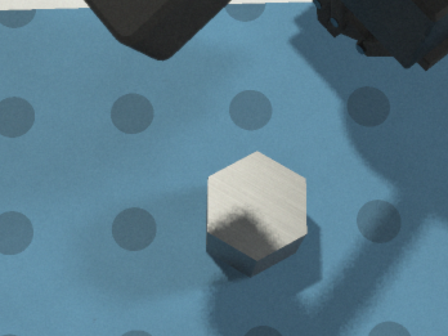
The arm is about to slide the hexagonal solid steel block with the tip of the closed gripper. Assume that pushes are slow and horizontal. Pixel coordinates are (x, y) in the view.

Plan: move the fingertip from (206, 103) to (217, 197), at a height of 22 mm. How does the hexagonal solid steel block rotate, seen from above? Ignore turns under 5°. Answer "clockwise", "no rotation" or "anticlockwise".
anticlockwise
